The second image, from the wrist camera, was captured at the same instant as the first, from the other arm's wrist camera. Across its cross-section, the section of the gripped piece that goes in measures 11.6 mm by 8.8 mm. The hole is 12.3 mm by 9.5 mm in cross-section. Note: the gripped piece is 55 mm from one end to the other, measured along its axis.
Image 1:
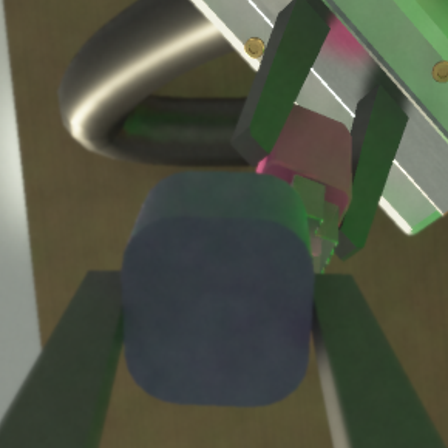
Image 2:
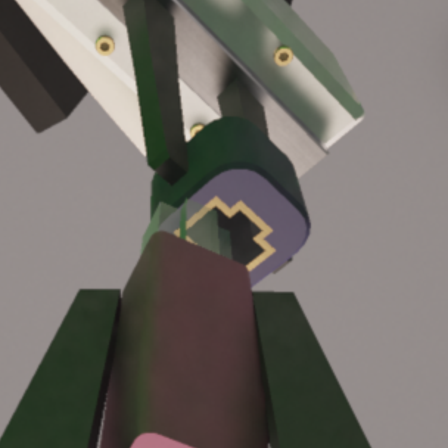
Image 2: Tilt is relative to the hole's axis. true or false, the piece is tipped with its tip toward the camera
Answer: false

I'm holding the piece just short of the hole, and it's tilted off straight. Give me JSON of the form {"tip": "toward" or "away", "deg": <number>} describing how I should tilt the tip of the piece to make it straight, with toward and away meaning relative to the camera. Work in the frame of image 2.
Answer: {"tip": "toward", "deg": 5}

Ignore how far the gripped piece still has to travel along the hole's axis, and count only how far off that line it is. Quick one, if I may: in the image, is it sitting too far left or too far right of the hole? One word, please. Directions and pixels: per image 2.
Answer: left

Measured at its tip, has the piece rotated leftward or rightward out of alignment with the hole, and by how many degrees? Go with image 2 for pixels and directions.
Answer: Rightward, 2°

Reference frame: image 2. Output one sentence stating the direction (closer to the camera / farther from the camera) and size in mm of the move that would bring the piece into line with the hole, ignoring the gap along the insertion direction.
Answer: Move it 7.2 mm farther from the camera.

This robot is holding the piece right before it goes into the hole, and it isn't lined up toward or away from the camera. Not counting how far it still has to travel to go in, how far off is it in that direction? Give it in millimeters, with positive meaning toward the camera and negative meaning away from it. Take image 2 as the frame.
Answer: +7.2 mm

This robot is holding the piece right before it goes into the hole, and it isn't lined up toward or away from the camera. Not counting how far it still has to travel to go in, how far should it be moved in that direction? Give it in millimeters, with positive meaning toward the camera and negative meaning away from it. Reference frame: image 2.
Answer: -7.2 mm

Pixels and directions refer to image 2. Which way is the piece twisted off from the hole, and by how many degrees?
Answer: Counterclockwise, 20°

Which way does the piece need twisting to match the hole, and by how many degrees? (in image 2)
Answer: Clockwise, 20°
